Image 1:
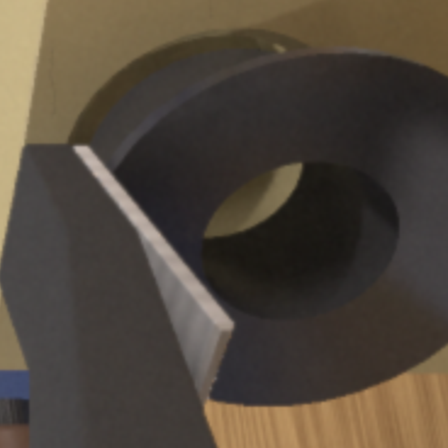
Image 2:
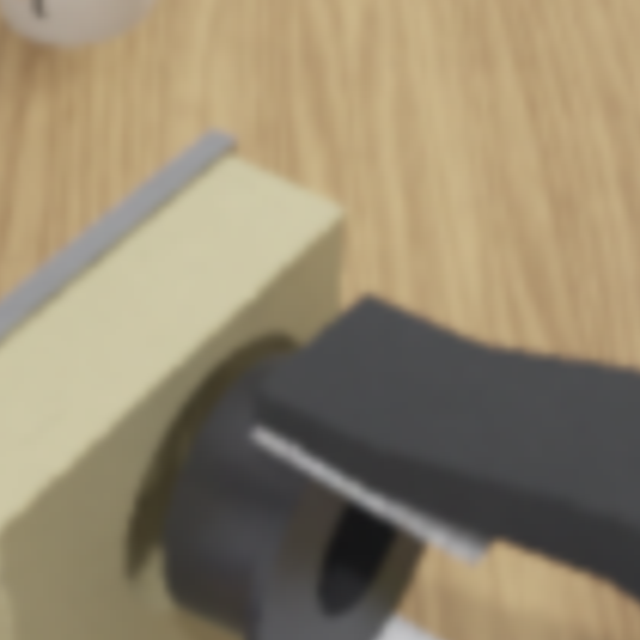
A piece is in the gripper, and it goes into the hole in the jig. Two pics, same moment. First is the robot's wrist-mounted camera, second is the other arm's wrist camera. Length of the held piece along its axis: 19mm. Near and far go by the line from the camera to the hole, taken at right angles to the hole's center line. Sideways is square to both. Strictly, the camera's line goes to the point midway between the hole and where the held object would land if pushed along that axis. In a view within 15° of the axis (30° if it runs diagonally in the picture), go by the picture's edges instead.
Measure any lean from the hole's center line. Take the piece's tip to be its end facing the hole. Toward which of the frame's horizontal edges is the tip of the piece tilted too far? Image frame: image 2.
Toward the bottom edge
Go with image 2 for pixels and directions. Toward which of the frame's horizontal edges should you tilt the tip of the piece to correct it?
Toward the top edge
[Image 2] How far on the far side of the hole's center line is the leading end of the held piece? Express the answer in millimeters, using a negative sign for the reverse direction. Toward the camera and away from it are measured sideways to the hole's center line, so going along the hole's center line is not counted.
0
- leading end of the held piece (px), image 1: [218, 169]
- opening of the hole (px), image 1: [205, 157]
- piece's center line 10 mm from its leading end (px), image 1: [256, 205]
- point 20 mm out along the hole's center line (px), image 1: [290, 238]
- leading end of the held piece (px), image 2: [242, 484]
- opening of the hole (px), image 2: [222, 474]
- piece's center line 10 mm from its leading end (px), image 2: [304, 512]
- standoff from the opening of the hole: 3 mm
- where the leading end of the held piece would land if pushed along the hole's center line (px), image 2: [222, 473]
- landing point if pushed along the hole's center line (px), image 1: [205, 157]
